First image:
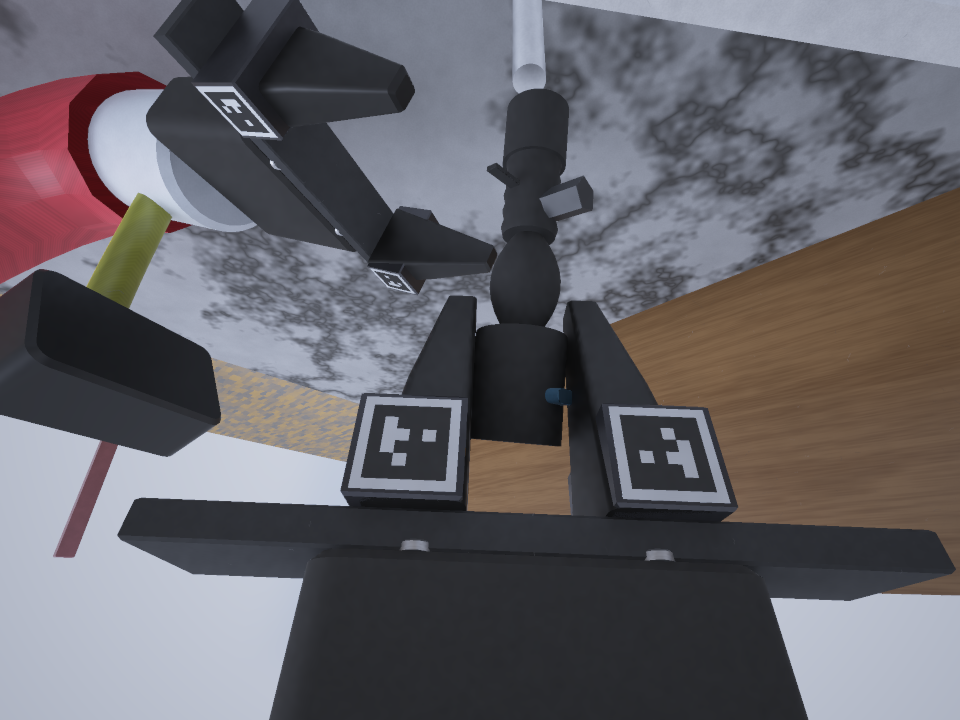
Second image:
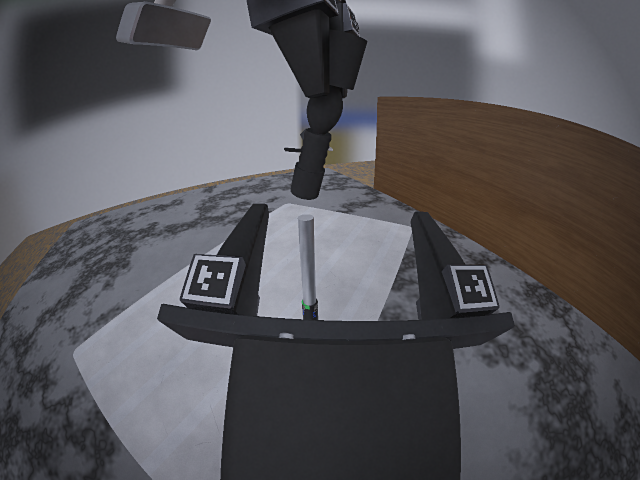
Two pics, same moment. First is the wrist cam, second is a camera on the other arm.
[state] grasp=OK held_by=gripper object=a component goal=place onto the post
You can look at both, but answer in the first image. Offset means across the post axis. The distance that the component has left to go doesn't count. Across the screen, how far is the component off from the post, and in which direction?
1.9 mm to the right
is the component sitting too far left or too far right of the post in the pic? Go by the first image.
too far right
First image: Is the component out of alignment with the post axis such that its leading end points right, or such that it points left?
right
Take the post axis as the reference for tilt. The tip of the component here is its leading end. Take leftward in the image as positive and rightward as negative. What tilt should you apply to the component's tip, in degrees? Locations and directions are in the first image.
6°
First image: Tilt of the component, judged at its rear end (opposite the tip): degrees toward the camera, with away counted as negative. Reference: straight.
-16°
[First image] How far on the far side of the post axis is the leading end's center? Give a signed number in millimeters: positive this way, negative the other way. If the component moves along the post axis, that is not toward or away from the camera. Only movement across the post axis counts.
-0.7
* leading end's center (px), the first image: (538, 110)
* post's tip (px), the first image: (529, 80)
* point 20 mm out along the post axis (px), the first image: (530, 131)
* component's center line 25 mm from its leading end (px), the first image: (531, 203)
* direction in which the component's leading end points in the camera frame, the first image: [0.09, -0.98, 0.18]
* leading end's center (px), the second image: (304, 192)
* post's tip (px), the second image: (305, 217)
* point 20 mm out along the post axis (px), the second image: (304, 182)
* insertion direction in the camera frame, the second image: [0.01, 0.87, 0.49]
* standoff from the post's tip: 13.6 mm
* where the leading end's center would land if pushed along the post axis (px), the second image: (305, 215)
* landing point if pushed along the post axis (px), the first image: (536, 77)
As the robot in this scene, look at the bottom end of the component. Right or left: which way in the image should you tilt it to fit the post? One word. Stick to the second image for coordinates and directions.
right
